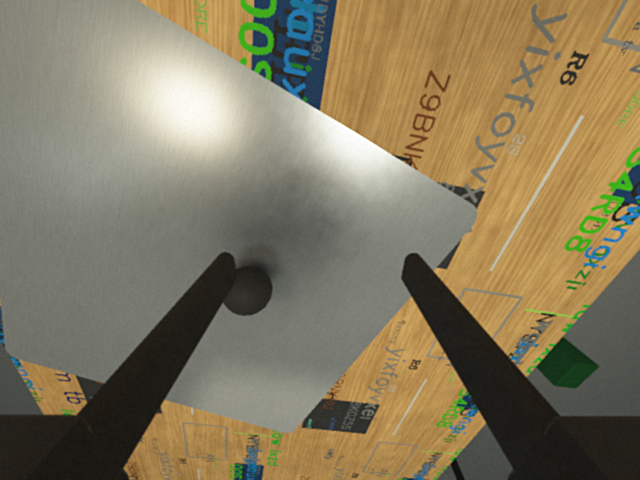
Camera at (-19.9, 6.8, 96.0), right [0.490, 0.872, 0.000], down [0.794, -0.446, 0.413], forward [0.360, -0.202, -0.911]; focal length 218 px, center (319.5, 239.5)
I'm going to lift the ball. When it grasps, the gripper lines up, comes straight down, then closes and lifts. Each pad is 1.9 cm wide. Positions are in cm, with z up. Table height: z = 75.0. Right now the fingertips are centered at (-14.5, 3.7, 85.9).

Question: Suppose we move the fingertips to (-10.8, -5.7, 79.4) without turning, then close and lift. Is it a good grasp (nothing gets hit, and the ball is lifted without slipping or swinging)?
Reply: No.

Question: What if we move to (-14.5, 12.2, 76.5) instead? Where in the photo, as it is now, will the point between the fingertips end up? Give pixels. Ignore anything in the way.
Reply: (405, 167)

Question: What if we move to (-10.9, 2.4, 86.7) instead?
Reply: (330, 331)

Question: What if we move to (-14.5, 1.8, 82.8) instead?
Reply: (295, 254)

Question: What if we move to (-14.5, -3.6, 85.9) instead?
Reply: (215, 317)

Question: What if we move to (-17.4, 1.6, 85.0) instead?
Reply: (261, 235)

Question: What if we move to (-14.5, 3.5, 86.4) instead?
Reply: (316, 273)

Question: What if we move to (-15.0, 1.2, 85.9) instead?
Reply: (276, 279)
